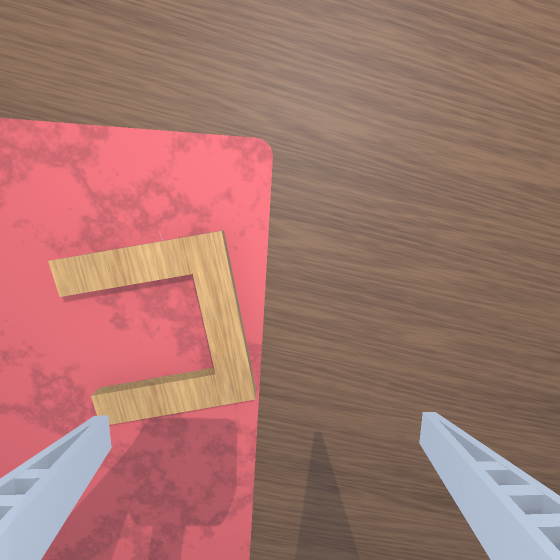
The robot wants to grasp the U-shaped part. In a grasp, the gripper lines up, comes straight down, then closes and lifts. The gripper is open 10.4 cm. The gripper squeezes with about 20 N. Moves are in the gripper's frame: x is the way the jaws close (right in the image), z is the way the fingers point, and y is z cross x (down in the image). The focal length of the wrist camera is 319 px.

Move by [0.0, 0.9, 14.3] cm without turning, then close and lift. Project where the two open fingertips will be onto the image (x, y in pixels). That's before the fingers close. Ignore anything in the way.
[201, 320] and [334, 320]

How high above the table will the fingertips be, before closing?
0.6 cm

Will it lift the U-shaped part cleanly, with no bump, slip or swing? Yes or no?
Yes
